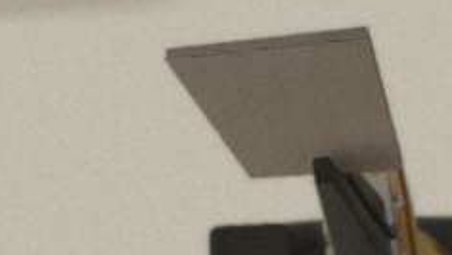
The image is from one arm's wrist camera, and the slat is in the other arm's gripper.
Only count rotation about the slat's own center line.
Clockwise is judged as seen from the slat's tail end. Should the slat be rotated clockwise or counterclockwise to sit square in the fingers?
Clockwise

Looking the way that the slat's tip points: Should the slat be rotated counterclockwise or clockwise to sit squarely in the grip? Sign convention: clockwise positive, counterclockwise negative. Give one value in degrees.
7

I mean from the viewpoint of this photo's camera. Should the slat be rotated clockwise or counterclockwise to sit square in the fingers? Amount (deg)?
Counterclockwise, 7 degrees

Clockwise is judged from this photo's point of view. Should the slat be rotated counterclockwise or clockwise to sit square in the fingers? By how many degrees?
Counterclockwise, 7 degrees
